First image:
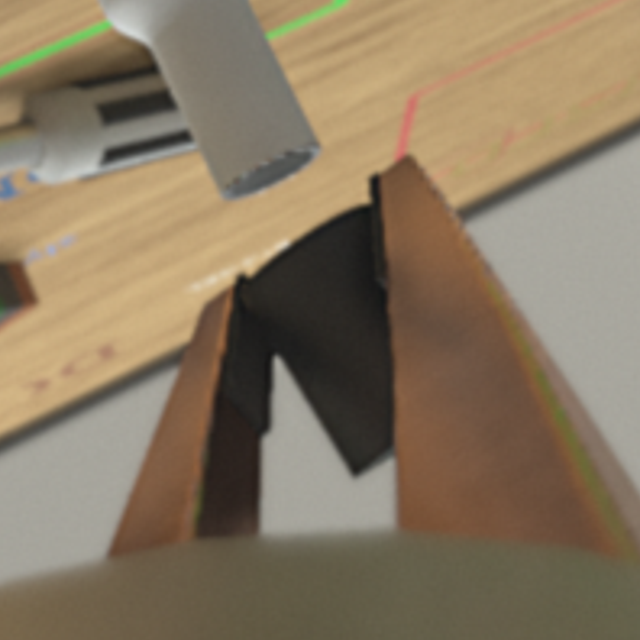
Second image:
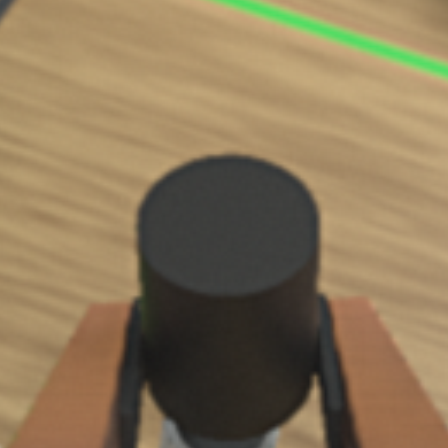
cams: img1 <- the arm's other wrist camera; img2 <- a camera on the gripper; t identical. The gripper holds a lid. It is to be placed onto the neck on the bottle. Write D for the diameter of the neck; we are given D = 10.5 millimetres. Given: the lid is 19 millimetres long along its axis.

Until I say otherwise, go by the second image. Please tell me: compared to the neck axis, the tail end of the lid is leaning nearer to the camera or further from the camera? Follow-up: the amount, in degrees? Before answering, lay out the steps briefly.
If it were straight, the lid would be seen about 35° from end-on
It's seen about 37° from end-on
Its tail end leans 37 - 35 = 2° further from the camera, so its leading end points nearer to the camera
So: further, 2 degrees
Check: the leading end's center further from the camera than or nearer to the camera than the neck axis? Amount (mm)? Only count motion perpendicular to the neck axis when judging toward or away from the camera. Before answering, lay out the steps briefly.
The second image: leading end at (230, 370), neck at (221, 419)
The first image: leading end at (307, 247), neck at (272, 173)
Let g be the gap along the axis, d the offset away from the second image's camera, and s the offset to the right in the second image
s ≈ 0.0 mm
In the second image it looks 4.1 mm out along the axis: 0.56 g + 0.83 d = 4.1
In the first image it looks 7.4 mm out along the axis: 0.97 g + 0.23 d + 0.03 s = 7.4
Solving: g = 7.7 mm, d = -0.2 mm
So: nearer, 0.2 mm
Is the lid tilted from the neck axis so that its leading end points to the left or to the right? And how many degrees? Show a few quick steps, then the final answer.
Leading end at (230, 370)
10 mm back along its center line: (229, 295)
If it were straight, that would be at (242, 298)
The difference has a component of 13.7 px to the left
At about 12.06 px/mm, that's 13.7 / 12.06 = 1.1 mm
Its tail end leans asin(1.1 / 10) = 6° that way, so its leading end points to the right
So: right, 6 degrees
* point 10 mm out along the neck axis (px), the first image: (319, 270)
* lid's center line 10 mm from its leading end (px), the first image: (367, 341)
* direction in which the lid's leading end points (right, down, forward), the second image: [-0.01, 0.78, 0.62]
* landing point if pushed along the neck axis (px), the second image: (221, 420)
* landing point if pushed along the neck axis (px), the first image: (271, 173)
